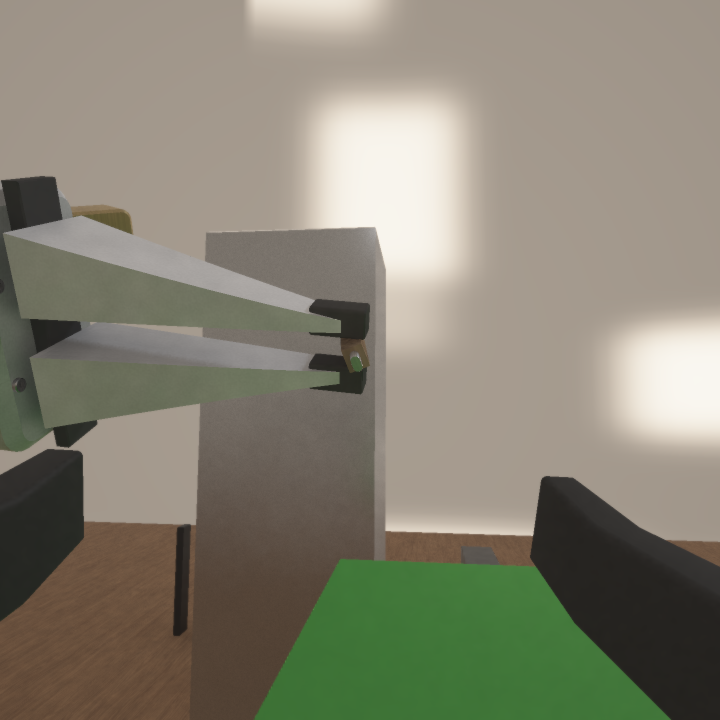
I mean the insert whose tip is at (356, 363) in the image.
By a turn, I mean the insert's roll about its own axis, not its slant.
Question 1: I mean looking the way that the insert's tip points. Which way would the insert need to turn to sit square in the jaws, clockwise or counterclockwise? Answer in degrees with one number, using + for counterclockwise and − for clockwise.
23
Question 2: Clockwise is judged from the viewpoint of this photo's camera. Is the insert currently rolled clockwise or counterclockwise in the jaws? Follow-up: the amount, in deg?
counterclockwise, 23°
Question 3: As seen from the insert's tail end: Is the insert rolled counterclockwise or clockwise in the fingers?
clockwise
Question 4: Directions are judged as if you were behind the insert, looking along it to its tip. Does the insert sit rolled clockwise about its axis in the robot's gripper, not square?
yes
